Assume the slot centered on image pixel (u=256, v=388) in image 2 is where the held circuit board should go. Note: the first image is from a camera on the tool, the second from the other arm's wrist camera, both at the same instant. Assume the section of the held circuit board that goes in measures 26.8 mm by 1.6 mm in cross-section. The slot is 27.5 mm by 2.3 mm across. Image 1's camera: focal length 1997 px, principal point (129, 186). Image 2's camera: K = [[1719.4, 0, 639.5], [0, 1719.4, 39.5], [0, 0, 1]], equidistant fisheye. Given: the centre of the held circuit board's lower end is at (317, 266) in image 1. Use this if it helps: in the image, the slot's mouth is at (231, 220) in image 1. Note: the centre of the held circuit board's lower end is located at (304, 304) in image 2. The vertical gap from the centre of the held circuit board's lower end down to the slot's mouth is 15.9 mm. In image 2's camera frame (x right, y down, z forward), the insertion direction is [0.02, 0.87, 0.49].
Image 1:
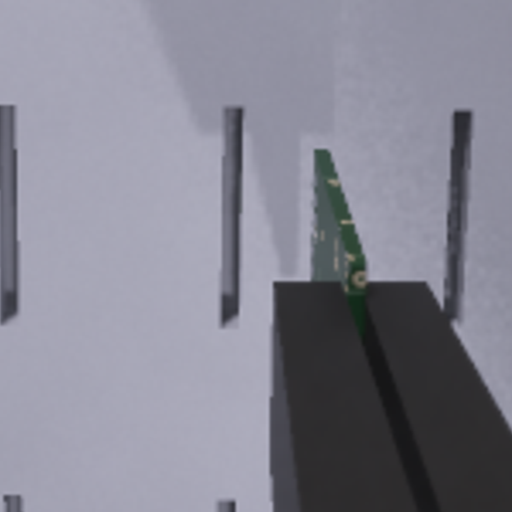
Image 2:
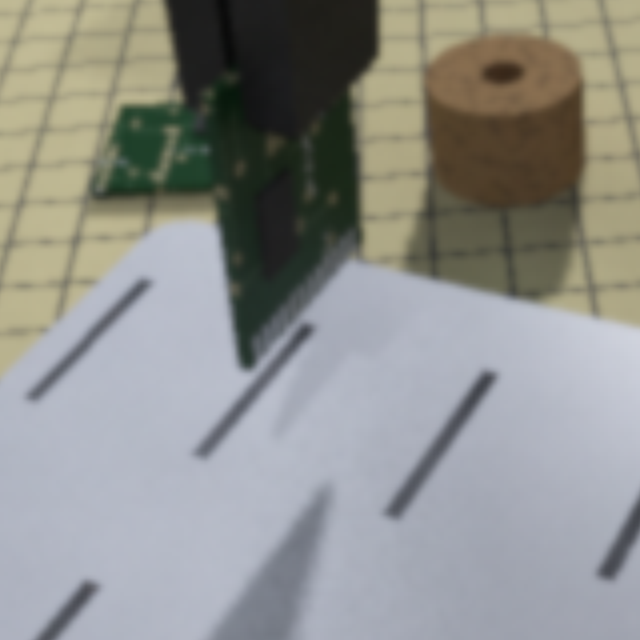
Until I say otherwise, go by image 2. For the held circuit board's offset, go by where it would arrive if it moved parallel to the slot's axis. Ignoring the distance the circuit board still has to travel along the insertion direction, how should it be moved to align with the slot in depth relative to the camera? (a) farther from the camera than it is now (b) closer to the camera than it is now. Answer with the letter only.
a
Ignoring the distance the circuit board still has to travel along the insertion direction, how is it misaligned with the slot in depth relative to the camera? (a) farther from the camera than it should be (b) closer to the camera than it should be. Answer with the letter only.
b
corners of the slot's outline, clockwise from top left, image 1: (223, 107), (243, 107), (239, 329), (220, 329)
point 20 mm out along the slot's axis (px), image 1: (232, 280)
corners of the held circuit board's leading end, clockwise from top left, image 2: (352, 240), (364, 243), (250, 374), (238, 370)
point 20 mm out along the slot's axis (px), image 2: (232, 260)
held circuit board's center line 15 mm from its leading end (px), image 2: (292, 199)
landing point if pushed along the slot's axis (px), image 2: (321, 405)
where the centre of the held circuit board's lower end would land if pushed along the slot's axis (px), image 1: (311, 219)
